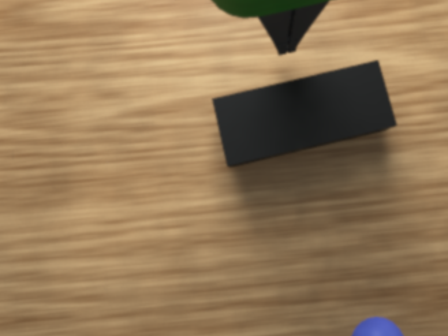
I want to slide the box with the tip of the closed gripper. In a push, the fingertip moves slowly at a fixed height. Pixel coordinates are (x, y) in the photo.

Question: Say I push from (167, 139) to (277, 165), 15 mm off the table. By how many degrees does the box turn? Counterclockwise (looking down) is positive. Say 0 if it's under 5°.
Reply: 22

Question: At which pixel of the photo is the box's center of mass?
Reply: (302, 115)
